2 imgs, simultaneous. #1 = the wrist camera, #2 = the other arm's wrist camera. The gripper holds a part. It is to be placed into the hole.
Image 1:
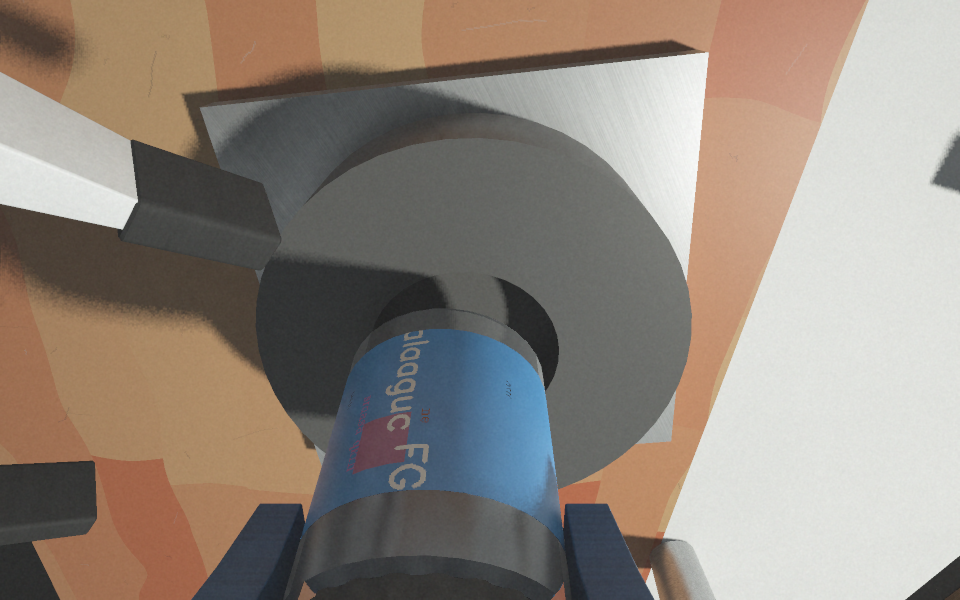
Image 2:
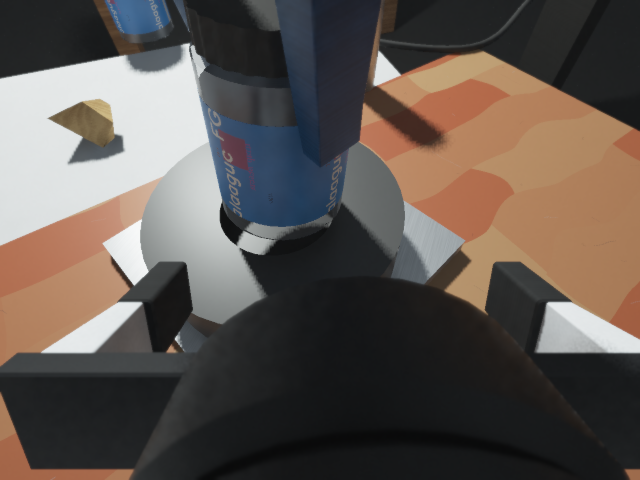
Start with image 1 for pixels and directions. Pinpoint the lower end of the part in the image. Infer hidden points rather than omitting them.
(447, 380)

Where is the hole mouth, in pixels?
(464, 356)

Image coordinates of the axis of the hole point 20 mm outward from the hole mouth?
(462, 399)

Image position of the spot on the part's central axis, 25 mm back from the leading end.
(442, 449)

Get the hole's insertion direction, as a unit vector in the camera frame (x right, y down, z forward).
[0.00, -0.49, 0.87]

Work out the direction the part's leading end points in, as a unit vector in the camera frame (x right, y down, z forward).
[0.01, -0.58, 0.82]

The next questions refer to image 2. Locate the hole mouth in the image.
(277, 207)

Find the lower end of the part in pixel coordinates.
(282, 197)

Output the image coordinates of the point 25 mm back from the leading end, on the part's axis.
(281, 154)

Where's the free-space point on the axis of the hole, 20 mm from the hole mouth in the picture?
(271, 178)

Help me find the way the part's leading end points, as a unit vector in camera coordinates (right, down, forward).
[-0.05, 0.63, 0.77]

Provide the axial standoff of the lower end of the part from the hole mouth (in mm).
9.8 mm

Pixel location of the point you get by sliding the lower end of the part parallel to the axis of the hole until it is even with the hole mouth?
(285, 211)

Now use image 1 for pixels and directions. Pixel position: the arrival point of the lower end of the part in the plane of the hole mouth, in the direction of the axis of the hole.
(449, 360)

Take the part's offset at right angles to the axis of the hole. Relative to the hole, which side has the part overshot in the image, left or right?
Left

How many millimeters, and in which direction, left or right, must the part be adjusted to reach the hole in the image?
4.5 mm, right

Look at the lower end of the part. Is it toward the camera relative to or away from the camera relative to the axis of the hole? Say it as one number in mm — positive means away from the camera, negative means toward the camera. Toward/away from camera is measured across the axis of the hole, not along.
2.0

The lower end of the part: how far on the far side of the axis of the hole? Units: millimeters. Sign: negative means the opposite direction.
2.0

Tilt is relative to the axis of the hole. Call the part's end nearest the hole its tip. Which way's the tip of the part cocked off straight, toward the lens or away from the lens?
Toward

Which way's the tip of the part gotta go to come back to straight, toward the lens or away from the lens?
Away
